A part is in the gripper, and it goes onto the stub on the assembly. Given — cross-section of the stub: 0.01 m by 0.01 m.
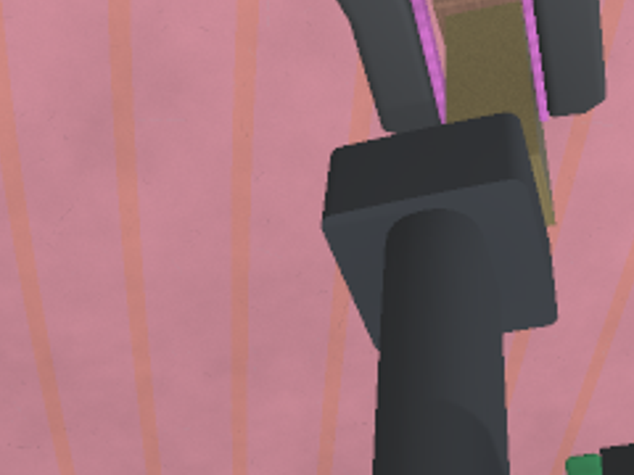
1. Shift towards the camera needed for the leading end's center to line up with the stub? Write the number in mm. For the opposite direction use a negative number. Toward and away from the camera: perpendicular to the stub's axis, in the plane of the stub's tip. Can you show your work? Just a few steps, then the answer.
Leading end at [444, 200], stub at [502, 204]
Gap along the axis ≈ 8.9 mm
Pushed straight on, it lands at [444, 146]
Its miss has a component of 59.8 px nearer to the camera
Scale that way ≈ 7.59 px/mm
Offset = 59.8 / 7.59 = 7.9 mm
Answer: -7.9
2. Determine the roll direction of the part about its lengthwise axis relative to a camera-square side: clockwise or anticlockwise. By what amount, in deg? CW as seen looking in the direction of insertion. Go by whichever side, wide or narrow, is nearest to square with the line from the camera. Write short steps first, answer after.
Across its leading end, its midline runs from [356, 218] to [536, 183]
Square to the camera, that would run from [351, 201] to [537, 201]
So it's rolled about 14° anticlockwise
Answer: anticlockwise, 14 degrees
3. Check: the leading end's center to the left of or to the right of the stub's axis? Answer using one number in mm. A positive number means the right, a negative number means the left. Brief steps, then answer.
Leading end at [444, 200], stub at [502, 204]
Gap along the axis ≈ 8.9 mm
Pushed straight on, it lands at [444, 146]
Its miss has a component of 55.4 px to the left
Scale that way ≈ 9.71 px/mm
Offset = 55.4 / 9.71 = 5.7 mm
Answer: -5.7
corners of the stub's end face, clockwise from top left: [456, 182], [532, 168], [545, 225], [474, 238]
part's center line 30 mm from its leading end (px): [445, 455]
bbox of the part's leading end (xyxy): [326, 107, 552, 281]
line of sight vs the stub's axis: 39 degrees
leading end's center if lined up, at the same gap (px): [506, 259]
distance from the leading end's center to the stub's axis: 9.7 mm
